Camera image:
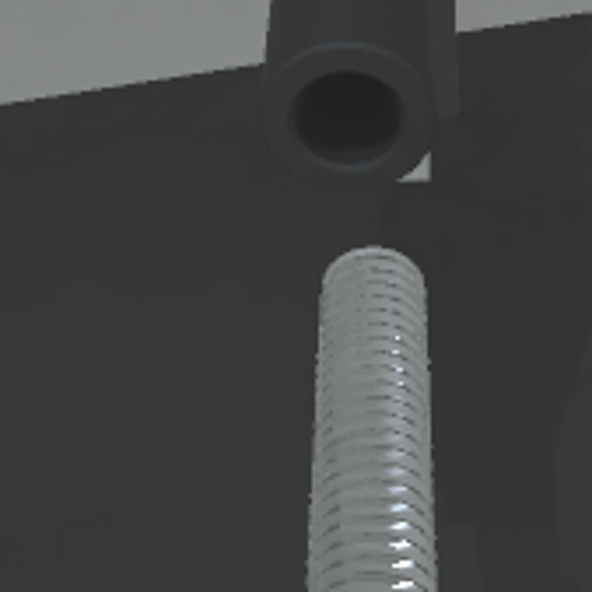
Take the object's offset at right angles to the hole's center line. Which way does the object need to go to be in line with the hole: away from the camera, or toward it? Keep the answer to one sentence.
It needs to go toward the camera.

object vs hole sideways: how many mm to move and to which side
2 mm, left

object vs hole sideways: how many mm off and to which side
2 mm, right

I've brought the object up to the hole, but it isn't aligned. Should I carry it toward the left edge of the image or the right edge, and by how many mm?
The left edge, 2 mm
